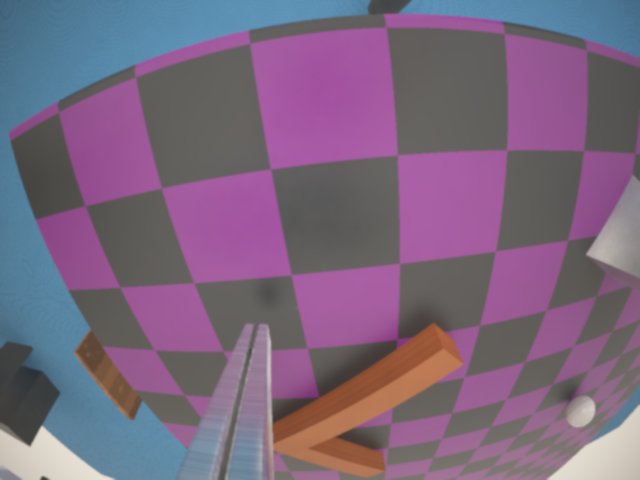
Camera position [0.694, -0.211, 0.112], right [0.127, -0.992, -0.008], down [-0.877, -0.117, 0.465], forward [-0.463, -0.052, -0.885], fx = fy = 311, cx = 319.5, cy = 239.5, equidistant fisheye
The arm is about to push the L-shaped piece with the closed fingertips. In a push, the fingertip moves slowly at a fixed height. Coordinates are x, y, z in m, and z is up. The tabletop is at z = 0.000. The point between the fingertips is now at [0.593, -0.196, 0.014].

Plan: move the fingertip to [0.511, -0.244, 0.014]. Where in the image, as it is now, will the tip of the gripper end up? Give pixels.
[334, 426]

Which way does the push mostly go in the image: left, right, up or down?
down

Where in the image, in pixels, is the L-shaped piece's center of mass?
[345, 428]

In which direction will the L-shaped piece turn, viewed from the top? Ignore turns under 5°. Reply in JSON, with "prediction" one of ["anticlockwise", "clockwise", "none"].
{"prediction": "none"}
